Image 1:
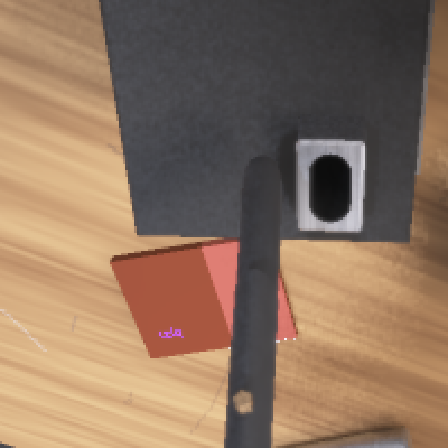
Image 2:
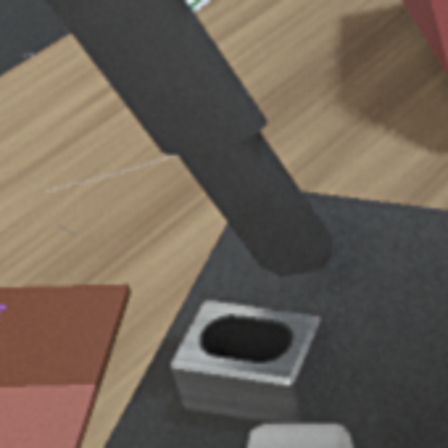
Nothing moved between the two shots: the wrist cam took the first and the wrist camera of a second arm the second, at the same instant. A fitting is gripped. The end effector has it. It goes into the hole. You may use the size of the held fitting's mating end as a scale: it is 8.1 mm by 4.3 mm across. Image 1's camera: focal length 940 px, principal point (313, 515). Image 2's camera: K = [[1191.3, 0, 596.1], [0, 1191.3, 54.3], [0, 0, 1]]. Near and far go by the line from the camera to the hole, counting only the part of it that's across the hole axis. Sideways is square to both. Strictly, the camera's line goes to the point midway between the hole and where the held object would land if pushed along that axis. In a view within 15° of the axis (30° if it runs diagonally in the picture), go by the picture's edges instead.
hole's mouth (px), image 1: (330, 189)
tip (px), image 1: (264, 175)
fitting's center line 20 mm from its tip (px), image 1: (255, 325)
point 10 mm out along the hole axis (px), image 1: (326, 234)
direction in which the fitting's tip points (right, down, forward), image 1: [0.03, -0.94, 0.34]
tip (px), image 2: (303, 260)
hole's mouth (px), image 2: (246, 338)
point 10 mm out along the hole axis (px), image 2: (228, 266)
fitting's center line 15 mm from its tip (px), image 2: (223, 149)
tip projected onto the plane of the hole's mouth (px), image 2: (307, 282)
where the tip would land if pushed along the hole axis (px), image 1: (266, 161)

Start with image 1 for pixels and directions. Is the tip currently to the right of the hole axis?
no

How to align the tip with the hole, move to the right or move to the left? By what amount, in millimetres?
7.9 mm right

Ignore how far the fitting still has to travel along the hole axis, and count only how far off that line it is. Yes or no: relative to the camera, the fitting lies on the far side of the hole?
No

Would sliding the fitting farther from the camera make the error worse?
No

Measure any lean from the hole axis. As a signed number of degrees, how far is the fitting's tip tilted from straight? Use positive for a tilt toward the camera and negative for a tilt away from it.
+22°

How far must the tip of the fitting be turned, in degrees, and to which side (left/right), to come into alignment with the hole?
4 degrees, right

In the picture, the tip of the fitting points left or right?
left

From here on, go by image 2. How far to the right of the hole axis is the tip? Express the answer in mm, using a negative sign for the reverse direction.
6.6

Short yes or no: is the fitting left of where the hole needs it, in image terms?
No
